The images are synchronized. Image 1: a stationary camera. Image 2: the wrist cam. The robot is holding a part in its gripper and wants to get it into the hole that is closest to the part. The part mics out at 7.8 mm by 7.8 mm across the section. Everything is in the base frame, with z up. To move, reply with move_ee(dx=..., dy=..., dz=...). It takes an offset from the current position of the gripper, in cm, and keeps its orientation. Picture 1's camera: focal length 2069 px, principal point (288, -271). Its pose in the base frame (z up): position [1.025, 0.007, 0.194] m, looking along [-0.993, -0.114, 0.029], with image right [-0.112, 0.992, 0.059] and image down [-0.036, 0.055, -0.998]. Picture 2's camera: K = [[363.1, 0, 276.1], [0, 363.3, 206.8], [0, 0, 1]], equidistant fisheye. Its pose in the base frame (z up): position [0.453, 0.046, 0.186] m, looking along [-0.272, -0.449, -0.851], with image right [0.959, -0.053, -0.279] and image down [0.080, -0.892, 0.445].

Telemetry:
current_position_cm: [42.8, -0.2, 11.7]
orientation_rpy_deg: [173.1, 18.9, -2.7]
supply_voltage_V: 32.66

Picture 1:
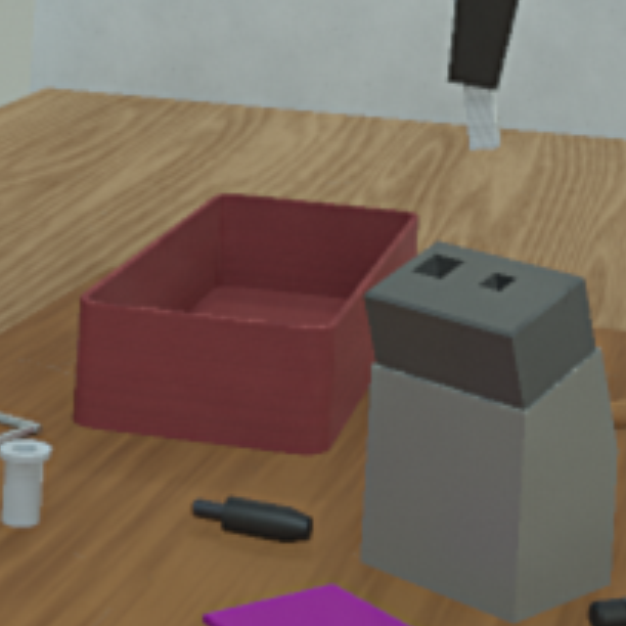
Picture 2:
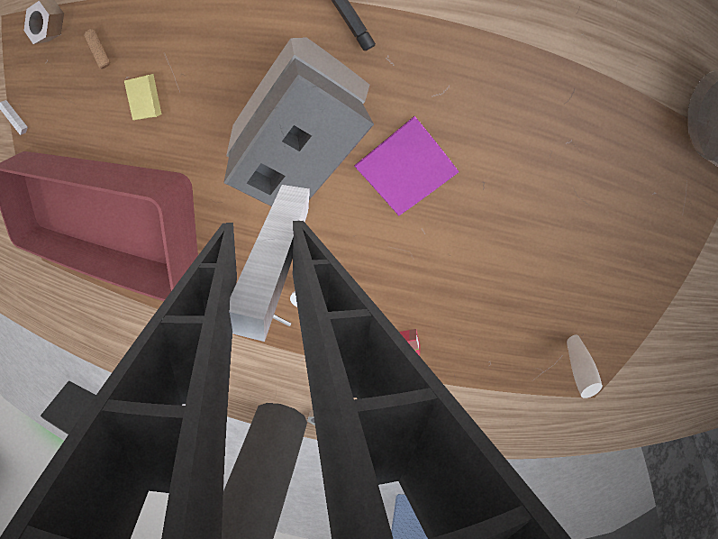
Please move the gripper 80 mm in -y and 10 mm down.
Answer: move_ee(dx=0.0, dy=-8.0, dz=-1.0)

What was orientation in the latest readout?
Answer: [173.1, 18.9, -2.7]
